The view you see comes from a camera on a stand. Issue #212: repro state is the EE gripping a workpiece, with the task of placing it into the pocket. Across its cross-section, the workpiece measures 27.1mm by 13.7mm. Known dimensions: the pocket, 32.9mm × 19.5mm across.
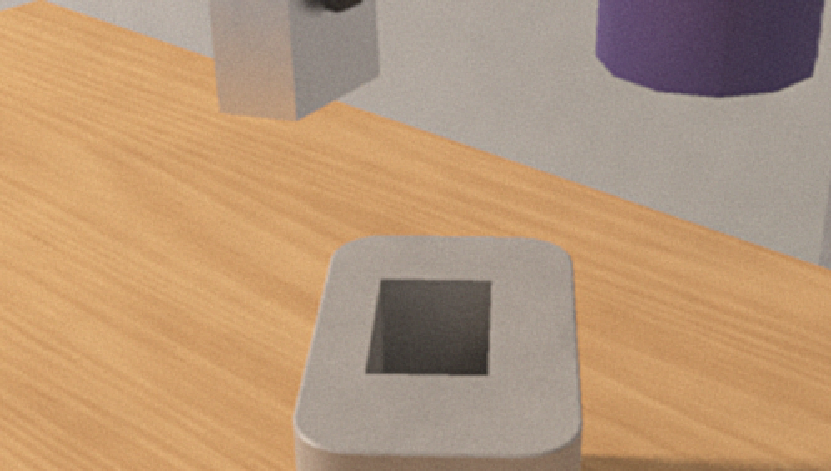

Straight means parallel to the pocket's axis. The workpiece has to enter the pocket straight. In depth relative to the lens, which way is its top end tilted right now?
Away from the lens
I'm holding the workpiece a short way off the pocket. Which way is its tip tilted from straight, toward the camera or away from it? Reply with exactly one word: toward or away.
toward
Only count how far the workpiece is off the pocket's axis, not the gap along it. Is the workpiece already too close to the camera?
No
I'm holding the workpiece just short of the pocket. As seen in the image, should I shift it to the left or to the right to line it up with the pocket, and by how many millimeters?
To the right, 19.8 mm
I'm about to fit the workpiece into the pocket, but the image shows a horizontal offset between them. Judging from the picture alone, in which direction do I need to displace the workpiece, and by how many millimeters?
Right, 19.8 mm.
